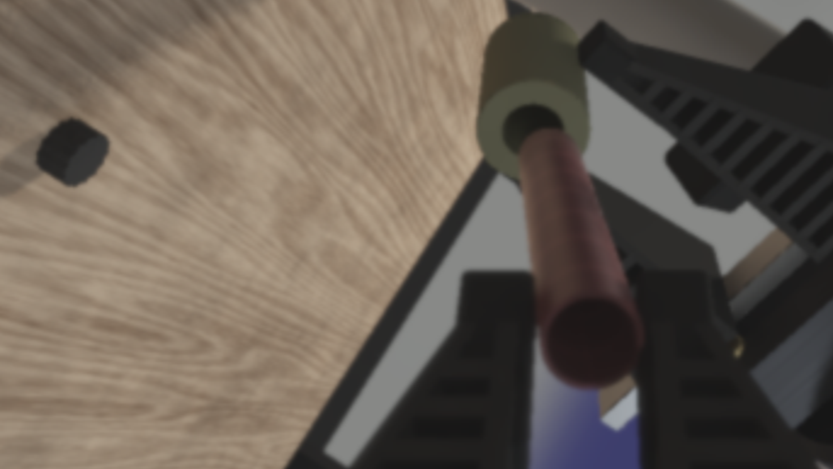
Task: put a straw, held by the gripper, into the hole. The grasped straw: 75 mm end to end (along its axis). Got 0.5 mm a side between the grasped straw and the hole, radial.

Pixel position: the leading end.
[549, 158]
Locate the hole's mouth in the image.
[533, 132]
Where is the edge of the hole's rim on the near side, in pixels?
[533, 103]
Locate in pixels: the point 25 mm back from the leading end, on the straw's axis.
[559, 201]
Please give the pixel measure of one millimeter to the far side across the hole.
4.9
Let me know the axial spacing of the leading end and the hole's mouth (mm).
16.3 mm
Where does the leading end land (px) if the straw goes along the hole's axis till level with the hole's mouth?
[549, 114]
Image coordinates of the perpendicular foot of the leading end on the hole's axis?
[532, 177]
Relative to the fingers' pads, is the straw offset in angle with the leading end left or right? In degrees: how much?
Left, 5 deg
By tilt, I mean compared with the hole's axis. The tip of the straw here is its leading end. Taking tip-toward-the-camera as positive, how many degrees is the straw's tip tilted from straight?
-15 degrees
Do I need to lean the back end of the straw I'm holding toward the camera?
No.
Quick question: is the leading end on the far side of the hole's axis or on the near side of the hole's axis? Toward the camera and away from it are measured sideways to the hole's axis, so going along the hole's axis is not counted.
Near side
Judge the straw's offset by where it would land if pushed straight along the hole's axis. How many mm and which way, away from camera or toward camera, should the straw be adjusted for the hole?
3.5 mm away from the camera.
